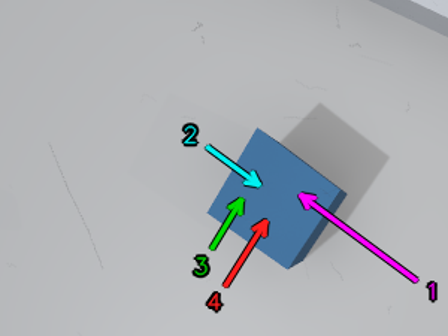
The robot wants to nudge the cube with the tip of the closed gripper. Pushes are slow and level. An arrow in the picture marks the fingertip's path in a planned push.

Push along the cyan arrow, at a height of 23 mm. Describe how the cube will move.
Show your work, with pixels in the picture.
The push goes from (208, 147) to (258, 184).
In the picture, it goes mostly right.
The center of mass is at (283, 202).
The push's line passes through the center of mass.
Pushing right, through the center of mass, slides it with almost no turn.
Answer: It slides along with almost no turn.
